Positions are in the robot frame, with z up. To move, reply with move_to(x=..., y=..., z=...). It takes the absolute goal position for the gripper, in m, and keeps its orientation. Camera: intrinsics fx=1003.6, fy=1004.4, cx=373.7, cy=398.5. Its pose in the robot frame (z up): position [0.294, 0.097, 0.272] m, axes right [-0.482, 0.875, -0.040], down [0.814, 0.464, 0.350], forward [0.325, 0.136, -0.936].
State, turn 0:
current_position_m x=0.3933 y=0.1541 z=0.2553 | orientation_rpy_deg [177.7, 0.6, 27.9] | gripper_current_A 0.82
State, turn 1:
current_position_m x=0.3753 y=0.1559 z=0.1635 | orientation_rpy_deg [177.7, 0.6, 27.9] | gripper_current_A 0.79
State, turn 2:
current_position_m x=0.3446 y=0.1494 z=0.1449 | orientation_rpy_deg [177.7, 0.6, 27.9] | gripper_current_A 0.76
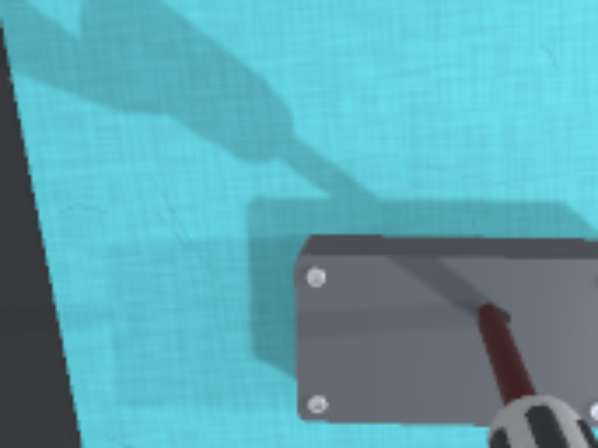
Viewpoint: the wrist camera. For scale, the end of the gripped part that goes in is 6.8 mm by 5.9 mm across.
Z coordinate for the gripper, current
0.1449 m
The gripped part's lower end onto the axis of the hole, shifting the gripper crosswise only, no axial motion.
move_to(x=0.3453, y=0.1525, z=0.1449)
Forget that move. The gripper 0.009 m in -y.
move_to(x=0.3446, y=0.1404, z=0.1449)
